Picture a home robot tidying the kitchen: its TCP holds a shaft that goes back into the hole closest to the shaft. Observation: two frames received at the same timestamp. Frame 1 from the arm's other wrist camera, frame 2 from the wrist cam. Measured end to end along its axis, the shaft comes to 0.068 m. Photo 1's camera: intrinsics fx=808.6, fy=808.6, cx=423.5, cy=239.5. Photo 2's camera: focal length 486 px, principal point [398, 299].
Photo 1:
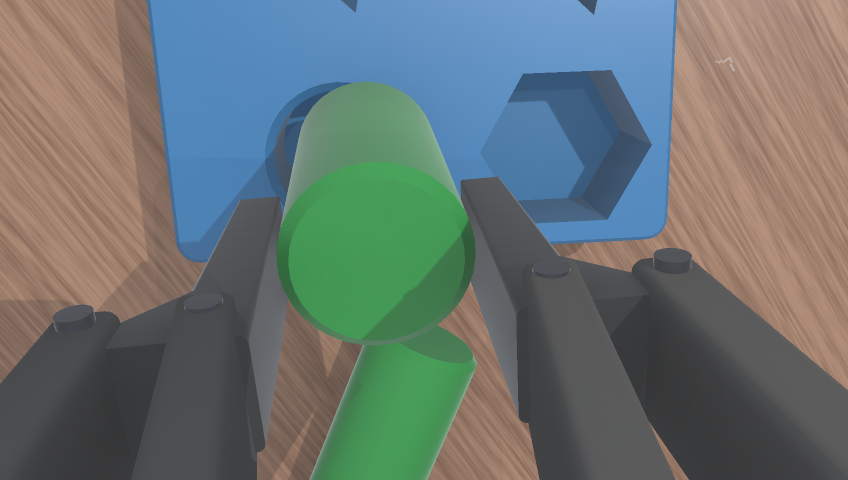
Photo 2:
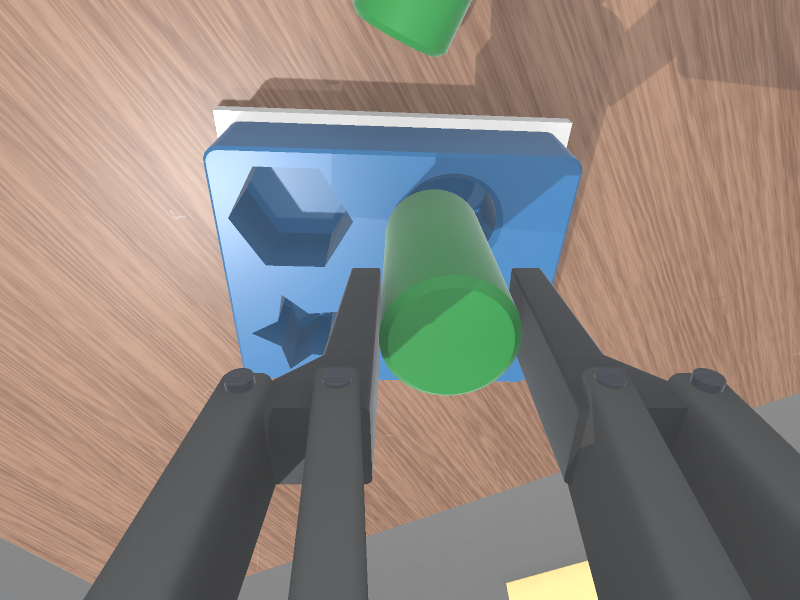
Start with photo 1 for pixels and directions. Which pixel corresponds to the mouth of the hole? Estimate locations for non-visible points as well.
[341, 159]
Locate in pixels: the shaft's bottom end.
[366, 147]
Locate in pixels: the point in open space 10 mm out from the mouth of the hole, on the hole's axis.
[339, 166]
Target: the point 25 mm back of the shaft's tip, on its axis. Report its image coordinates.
[369, 179]
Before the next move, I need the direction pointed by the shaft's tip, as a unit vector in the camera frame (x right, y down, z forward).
[-0.09, -0.37, 0.92]
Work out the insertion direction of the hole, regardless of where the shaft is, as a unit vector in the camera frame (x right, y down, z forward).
[-0.06, -0.26, 0.96]
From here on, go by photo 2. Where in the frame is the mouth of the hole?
[450, 224]
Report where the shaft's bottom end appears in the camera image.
[432, 233]
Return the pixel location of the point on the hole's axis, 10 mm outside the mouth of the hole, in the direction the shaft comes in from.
[453, 238]
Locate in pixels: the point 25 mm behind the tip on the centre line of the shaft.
[437, 263]
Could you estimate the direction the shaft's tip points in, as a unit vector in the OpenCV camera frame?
[0.00, -0.47, 0.88]
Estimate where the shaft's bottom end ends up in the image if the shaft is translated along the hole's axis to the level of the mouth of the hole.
[431, 231]
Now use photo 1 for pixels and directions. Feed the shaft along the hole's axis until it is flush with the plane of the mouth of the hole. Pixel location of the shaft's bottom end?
[366, 146]
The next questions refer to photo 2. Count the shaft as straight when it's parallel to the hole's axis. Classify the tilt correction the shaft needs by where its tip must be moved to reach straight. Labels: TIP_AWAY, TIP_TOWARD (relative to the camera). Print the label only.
TIP_TOWARD
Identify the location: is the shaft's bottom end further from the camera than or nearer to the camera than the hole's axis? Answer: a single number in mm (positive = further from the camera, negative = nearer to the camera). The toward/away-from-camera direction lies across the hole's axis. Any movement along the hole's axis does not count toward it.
1
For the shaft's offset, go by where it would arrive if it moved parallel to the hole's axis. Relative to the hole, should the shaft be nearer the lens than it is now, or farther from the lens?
Nearer
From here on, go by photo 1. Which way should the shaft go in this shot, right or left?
It should go left.
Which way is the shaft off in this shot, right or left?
It's off to the right.
